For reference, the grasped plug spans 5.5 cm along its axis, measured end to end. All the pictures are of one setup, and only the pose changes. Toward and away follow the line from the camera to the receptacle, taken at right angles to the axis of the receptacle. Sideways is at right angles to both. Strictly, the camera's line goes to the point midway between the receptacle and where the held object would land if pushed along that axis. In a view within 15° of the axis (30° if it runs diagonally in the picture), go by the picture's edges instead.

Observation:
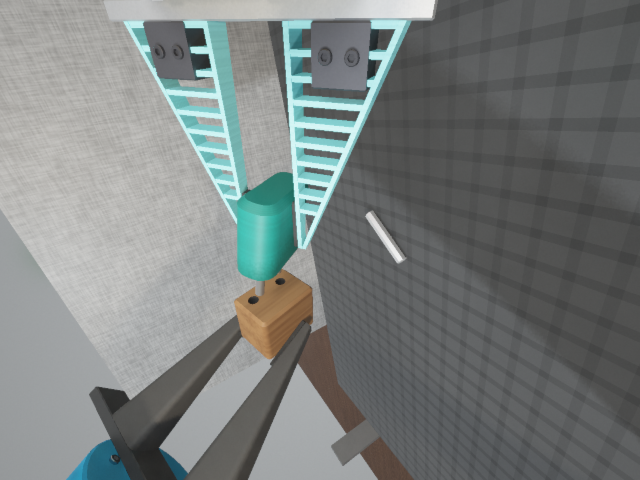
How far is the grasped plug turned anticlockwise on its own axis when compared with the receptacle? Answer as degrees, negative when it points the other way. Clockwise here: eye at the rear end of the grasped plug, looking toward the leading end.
21
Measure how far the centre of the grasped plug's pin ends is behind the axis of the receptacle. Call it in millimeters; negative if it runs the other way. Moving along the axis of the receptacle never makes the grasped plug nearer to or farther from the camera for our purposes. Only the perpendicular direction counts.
-1.5
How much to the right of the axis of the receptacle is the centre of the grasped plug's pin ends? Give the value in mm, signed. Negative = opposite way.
1.5
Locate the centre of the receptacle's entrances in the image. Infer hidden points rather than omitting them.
(267, 290)
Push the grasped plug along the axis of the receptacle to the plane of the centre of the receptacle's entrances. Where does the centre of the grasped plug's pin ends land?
(270, 291)
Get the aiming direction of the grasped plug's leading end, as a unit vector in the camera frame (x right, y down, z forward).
[-0.15, 0.81, 0.57]
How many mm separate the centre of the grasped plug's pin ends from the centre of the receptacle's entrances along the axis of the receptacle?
7.2 mm

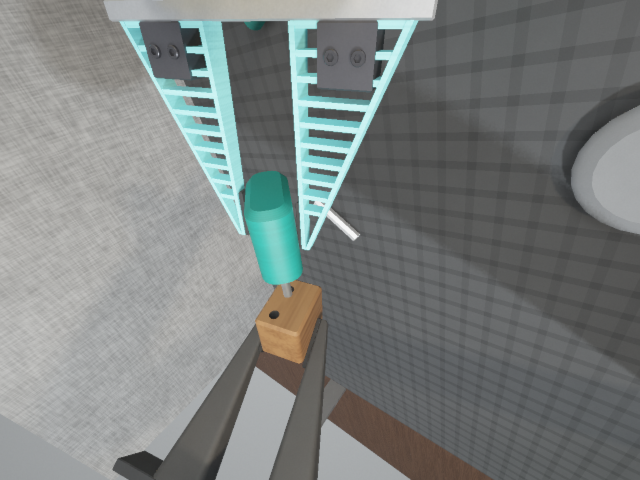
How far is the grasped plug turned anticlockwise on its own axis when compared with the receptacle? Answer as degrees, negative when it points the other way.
30
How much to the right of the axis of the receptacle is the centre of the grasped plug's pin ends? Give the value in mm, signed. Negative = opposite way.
4.2
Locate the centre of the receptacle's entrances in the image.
(282, 301)
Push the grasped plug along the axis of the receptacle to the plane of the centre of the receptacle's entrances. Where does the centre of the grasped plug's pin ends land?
(289, 301)
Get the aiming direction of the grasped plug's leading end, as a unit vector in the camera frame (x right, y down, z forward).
[0.09, 0.79, 0.61]
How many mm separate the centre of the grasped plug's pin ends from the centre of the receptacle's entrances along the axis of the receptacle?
15.9 mm

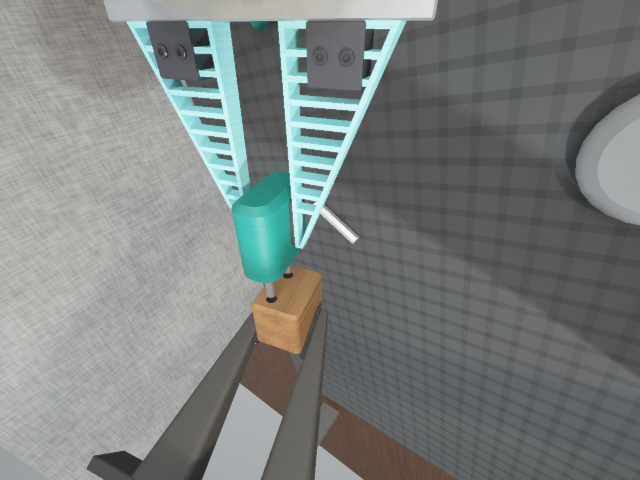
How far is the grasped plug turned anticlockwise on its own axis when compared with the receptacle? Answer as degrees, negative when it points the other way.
0
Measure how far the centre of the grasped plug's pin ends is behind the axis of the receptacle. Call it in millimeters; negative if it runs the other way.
0.0
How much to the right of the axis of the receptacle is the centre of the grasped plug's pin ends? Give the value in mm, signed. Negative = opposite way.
0.0
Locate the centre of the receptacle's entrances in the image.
(280, 286)
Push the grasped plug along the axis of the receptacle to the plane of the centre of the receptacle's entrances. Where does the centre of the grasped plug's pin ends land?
(280, 286)
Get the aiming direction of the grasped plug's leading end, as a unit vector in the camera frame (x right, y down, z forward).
[0.00, 0.81, 0.58]
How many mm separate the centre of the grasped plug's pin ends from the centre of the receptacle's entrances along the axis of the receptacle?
2.6 mm

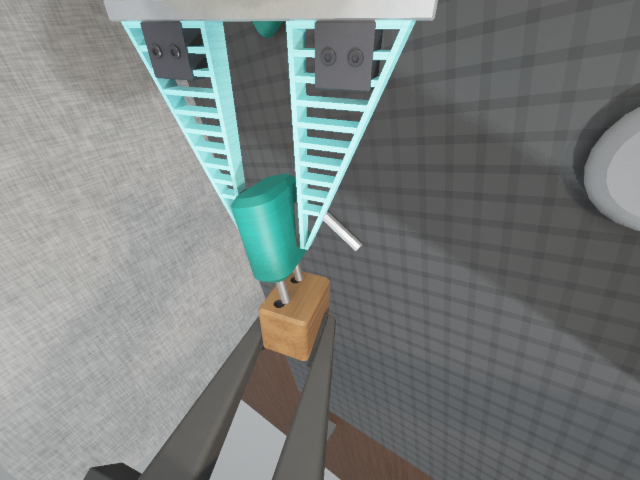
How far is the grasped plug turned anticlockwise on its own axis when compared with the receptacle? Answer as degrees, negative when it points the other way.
5
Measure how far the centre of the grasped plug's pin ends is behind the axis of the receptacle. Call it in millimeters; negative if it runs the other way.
-2.5
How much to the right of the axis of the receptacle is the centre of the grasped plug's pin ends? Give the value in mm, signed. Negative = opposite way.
2.9
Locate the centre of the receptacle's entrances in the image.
(287, 291)
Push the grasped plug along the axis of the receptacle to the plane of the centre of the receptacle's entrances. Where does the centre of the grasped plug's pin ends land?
(293, 294)
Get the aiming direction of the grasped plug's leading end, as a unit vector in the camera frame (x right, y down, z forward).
[0.19, 0.89, 0.41]
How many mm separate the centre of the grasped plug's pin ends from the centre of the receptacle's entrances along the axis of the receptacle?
2.9 mm

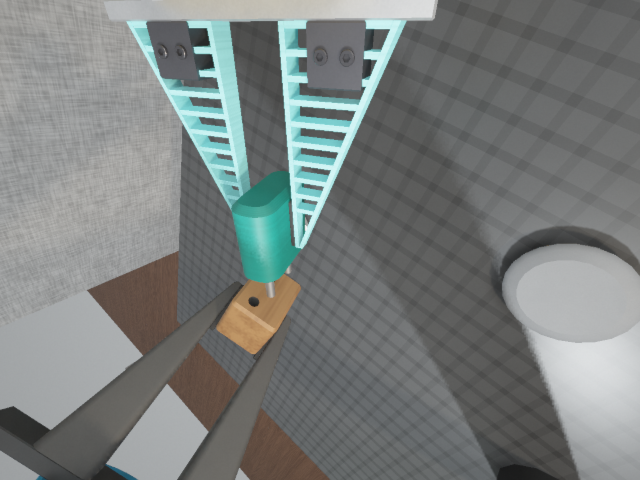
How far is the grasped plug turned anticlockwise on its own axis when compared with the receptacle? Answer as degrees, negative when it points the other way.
-1
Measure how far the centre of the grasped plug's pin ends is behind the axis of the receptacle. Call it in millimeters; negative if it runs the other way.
6.0
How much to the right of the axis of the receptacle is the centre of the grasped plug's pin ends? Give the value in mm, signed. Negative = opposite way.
5.2
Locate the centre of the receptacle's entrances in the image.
(262, 289)
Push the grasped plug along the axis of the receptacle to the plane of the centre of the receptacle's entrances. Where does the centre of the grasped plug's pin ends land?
(276, 287)
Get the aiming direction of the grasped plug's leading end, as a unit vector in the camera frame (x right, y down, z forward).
[0.00, 0.81, 0.58]
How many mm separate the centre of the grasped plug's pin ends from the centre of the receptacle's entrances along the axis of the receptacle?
4.9 mm
